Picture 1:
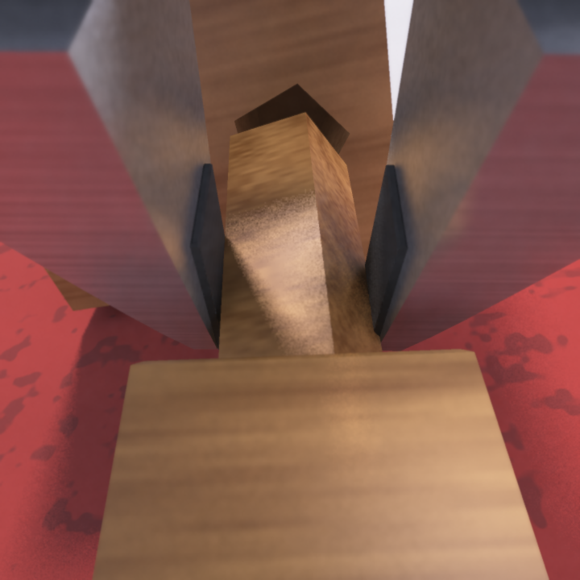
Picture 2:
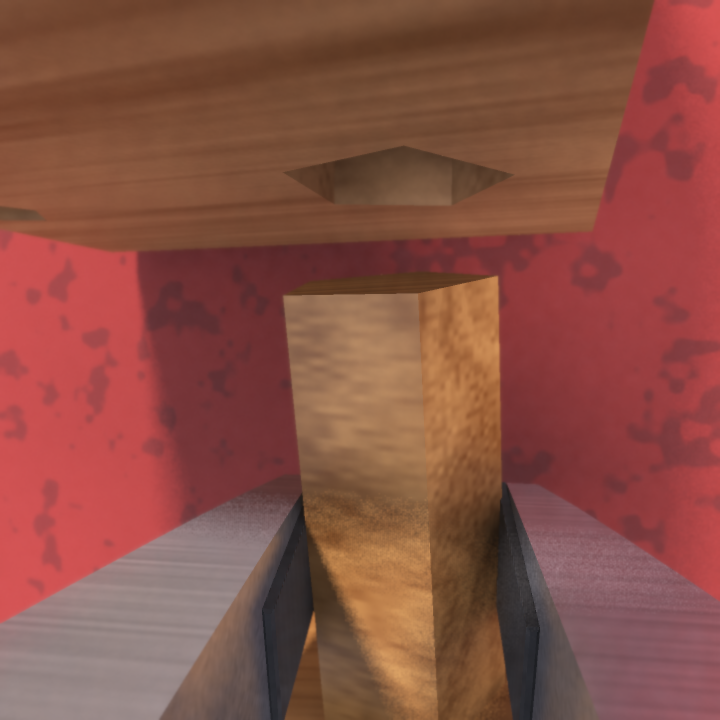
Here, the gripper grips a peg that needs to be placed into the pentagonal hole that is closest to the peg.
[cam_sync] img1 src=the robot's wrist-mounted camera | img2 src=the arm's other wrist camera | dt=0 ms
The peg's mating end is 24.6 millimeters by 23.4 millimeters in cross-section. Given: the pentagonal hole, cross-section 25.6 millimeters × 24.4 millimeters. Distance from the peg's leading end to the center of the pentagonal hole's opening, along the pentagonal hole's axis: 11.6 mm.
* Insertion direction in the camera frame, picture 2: [0.01, -1.00, -0.03]
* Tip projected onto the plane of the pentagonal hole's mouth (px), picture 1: [285, 143]
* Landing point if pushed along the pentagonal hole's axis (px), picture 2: [386, 182]

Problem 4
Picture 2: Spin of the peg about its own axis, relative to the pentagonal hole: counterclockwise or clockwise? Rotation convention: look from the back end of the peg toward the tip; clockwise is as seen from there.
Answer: Clockwise
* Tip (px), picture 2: [385, 282]
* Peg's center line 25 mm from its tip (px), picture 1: [290, 256]
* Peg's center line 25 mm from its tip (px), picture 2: [397, 479]

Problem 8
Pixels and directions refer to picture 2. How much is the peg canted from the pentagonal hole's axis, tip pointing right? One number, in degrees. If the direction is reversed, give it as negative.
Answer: -4

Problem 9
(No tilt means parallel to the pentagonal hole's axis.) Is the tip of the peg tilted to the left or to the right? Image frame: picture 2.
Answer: The tip is tilted to the left.

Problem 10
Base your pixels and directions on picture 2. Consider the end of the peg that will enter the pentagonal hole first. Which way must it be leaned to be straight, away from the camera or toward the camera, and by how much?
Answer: Away from the camera, 12°

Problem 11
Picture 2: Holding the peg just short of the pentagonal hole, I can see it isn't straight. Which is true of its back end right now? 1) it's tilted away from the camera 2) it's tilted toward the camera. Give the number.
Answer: 1
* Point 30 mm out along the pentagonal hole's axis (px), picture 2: [392, 438]
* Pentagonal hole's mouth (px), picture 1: [290, 145]
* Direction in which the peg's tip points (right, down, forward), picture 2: [-0.07, -0.97, -0.22]
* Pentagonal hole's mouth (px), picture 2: [396, 183]
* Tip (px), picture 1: [284, 166]
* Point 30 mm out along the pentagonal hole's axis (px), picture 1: [288, 215]

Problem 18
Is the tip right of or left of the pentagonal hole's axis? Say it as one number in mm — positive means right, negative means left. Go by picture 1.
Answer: -1.1
